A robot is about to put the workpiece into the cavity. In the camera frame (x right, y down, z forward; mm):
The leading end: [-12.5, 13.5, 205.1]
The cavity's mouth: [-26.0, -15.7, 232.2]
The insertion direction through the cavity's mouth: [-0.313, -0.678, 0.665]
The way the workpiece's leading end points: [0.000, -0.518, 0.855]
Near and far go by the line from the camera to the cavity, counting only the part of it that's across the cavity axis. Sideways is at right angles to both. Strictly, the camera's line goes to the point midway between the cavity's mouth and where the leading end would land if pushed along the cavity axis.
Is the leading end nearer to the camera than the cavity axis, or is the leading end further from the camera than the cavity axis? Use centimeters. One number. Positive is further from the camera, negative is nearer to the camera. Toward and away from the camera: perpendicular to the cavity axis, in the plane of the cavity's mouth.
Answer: 0.11
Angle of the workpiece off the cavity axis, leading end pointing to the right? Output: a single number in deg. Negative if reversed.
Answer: 15
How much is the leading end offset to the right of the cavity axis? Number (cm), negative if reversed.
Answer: 0.02
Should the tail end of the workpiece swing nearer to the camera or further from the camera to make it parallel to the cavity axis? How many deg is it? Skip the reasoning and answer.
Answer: 18° further
